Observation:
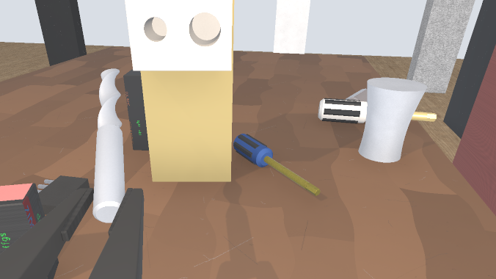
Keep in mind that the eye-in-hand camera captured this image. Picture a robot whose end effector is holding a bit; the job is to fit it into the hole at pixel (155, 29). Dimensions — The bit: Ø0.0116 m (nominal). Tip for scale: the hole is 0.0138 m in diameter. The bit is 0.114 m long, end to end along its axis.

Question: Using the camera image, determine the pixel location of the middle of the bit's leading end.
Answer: (110, 73)

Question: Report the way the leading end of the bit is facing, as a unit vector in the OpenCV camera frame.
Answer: [-0.23, -0.66, 0.72]

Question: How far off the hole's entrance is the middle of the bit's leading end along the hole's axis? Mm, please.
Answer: Hard to tell when looking along the axis: probably 0 to 22 mm. A look from the side would help.

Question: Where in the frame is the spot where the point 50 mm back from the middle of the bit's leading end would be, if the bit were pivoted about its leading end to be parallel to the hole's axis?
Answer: (80, 96)

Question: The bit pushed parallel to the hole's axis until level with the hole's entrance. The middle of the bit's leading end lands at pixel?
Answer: (115, 68)

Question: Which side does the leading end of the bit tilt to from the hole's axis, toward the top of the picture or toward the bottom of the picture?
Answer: Up

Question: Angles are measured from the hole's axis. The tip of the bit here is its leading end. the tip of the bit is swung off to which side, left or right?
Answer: left

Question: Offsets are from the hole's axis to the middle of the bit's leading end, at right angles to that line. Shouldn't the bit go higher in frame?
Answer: Yes
